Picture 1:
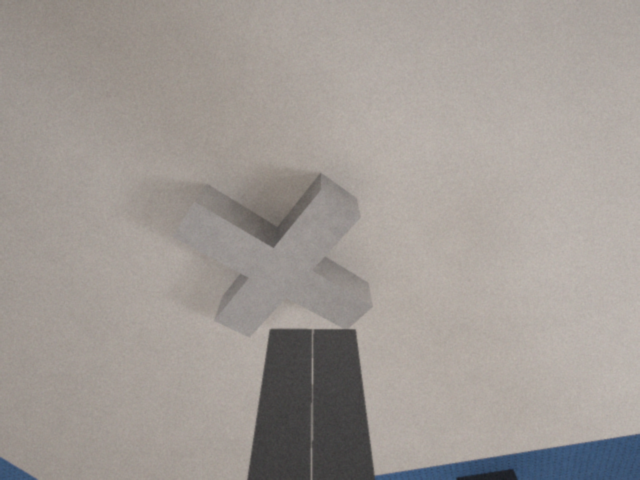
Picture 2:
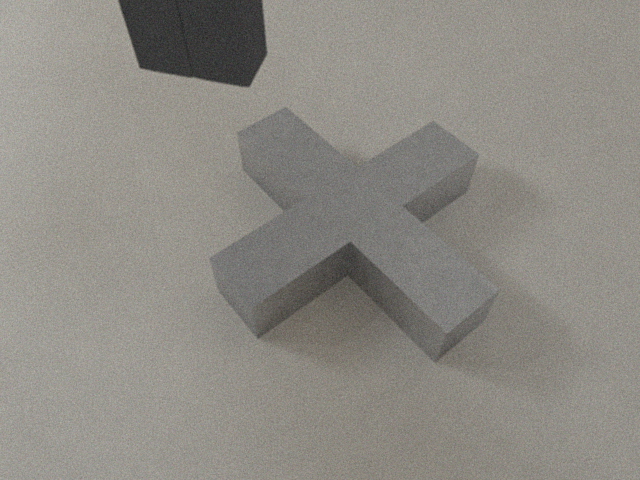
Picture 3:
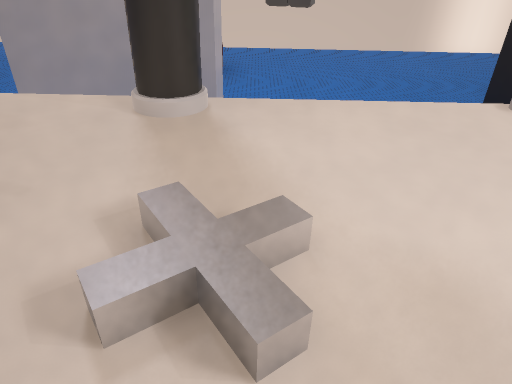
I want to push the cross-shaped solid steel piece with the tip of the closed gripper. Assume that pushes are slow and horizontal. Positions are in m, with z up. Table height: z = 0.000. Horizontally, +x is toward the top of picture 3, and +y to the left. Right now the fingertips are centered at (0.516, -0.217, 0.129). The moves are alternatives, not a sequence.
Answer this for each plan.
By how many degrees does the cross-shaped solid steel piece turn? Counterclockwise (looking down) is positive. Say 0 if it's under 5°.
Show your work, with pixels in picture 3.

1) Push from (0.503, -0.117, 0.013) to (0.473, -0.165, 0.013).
Center of mass: (208, 258)
Path: (116, 214) to (187, 247)
Looking along the push, its line passes 0.001 m left of the center of mass.
The fingertip meets that side 67° from head-on, so it slides along it, and the force ends up left of the center of mass.
That turns it clockwise.
Answer: -12

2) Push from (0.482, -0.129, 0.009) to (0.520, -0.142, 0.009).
Center of mass: (208, 258)
Path: (126, 240) to (163, 205)
Looking along the push, its line passes 0.052 m left of the center of mass.
Pushing on the left turns it clockwise.
Answer: -18

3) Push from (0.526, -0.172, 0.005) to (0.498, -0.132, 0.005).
Center of mass: (208, 258)
Path: (209, 206) to (139, 230)
Looking along the push, its line passes 0.054 m right of the center of mass.
Pushing on the right turns it counterclockwise.
Answer: 28

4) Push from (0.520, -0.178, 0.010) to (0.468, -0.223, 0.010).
Center of mass: (208, 258)
Path: (217, 204) to (291, 257)
Looking along the push, its line passes 0.036 m left of the center of mass.
Pushing on the left turns it clockwise.
Answer: -36

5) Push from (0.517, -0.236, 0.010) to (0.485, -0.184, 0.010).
Center of mass: (208, 258)
Path: (305, 209) to (223, 238)
Looking along the push, its line passes 0.014 m right of the center of mass.
Pushing on the right turns it counterclockwise.
Answer: 17

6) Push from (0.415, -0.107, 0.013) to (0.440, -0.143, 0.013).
Center of mass: (208, 258)
Path: (23, 335) to (128, 290)
The line of the push goes through the center of mass.
That leaves almost no lever to turn it.
Answer: 0

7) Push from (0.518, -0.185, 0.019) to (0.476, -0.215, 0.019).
Center of mass: (208, 258)
Path: (228, 195) to (276, 236)
Looking along the push, its line passes 0.036 m left of the center of mass.
Pushing on the left turns it clockwise.
Answer: -29

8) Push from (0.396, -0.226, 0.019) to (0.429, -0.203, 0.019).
Center of mass: (208, 258)
Path: (319, 373) to (255, 301)
The line of the push goes through the center of mass.
That leaves almost no lever to turn it.
Answer: 0
